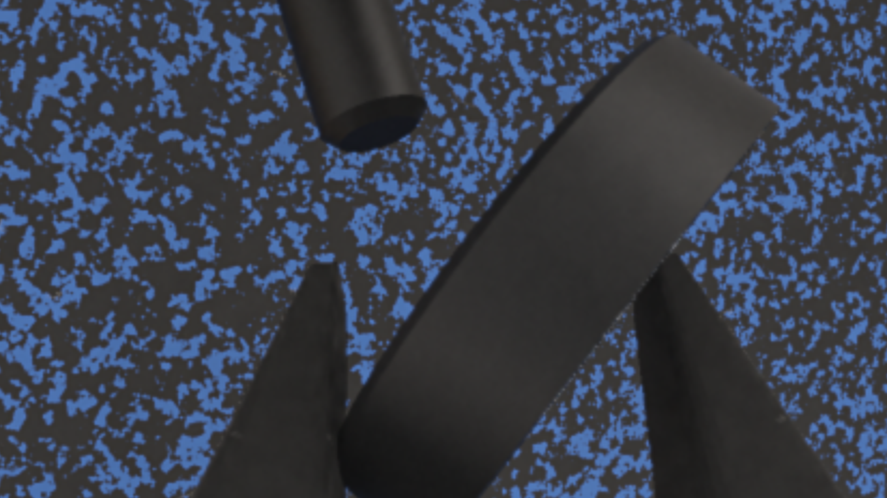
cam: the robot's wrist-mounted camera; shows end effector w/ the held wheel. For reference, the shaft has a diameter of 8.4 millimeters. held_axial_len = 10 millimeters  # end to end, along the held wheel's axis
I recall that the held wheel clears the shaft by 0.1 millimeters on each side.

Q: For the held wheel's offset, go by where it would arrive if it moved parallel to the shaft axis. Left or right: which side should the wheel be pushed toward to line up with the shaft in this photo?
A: left
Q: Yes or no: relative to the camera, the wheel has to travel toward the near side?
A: Yes
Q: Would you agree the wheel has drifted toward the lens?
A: No
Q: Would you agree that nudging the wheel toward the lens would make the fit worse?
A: No
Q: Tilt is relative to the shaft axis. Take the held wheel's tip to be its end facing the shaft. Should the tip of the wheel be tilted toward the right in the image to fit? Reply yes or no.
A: yes
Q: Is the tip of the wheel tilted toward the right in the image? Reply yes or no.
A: no
